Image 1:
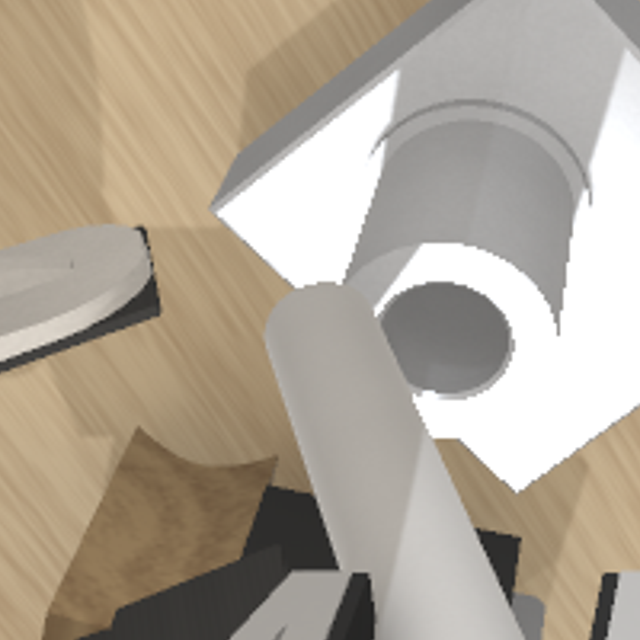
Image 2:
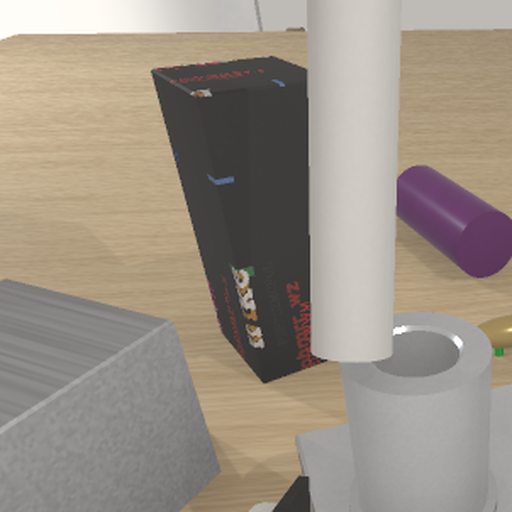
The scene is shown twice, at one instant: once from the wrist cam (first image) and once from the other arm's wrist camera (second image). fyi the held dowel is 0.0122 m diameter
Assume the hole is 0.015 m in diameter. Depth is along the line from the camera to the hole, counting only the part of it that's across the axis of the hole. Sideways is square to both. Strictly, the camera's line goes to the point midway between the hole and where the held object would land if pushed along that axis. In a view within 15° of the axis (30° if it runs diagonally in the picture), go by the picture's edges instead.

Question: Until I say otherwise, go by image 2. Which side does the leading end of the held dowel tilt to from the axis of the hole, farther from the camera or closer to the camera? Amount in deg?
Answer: 19.1° closer
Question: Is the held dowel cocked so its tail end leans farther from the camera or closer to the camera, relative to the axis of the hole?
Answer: farther
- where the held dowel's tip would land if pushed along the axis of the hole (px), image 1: (330, 303)
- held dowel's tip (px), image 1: (321, 331)
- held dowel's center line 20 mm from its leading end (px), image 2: (353, 217)
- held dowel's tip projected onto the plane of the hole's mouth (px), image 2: (356, 384)
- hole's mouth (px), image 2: (416, 349)
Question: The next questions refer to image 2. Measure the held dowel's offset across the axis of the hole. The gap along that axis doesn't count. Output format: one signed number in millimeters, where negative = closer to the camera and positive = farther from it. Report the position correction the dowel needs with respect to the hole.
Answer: 8.8
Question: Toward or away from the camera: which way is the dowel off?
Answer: Toward the camera
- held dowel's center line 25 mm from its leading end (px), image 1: (363, 439)
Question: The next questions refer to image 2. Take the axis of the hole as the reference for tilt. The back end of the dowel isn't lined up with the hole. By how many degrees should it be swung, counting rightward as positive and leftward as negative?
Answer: -6.2°
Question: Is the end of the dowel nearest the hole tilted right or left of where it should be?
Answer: left
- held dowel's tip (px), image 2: (352, 352)
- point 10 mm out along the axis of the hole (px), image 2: (413, 298)
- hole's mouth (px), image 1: (443, 342)
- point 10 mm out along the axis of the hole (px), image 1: (432, 388)
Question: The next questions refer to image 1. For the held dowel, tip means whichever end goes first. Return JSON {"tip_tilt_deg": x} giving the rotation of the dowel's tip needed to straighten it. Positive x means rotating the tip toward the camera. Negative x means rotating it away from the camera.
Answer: {"tip_tilt_deg": 9.1}
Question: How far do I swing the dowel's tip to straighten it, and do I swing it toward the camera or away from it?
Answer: 9.1°, toward the camera
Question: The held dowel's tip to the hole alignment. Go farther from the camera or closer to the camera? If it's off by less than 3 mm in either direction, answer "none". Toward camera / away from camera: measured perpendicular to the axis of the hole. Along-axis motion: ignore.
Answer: none
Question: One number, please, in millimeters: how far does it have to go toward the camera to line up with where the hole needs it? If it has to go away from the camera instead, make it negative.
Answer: -1.2 mm
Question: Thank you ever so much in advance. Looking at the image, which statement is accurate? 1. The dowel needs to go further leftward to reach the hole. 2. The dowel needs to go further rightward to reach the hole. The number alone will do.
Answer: 2
